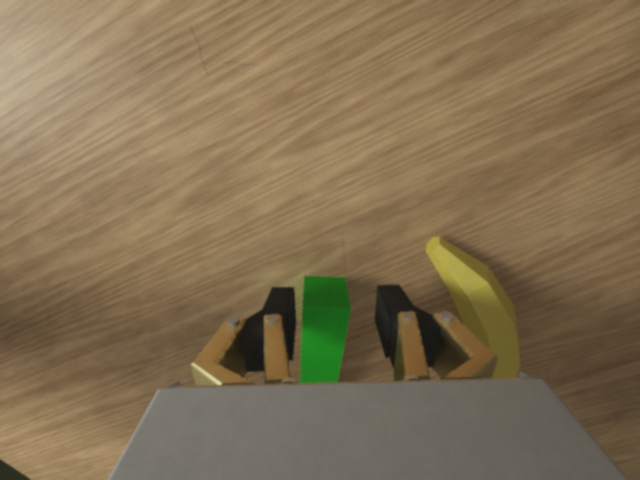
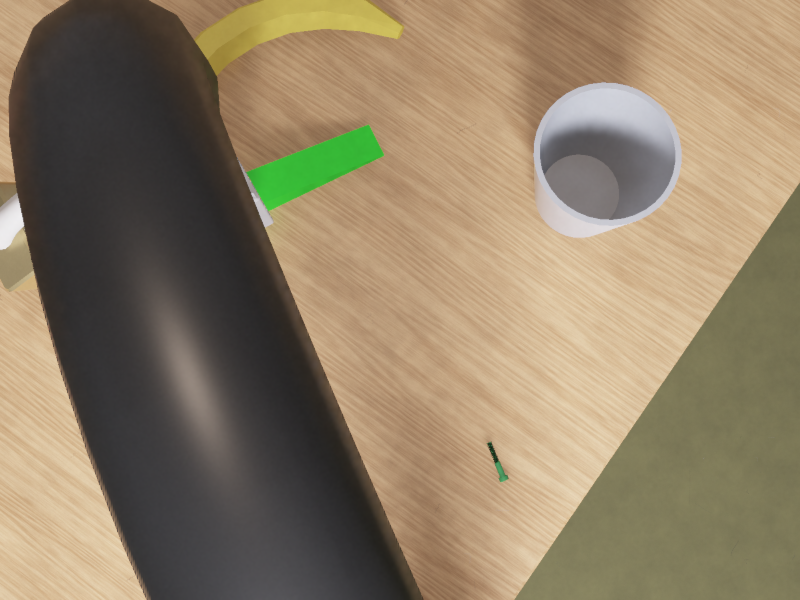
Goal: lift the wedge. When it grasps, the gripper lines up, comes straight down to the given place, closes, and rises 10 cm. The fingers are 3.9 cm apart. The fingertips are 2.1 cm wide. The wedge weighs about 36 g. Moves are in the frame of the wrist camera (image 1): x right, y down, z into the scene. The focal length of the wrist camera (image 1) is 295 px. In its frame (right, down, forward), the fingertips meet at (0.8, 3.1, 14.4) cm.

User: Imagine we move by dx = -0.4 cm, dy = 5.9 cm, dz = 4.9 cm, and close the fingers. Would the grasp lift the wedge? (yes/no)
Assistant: yes
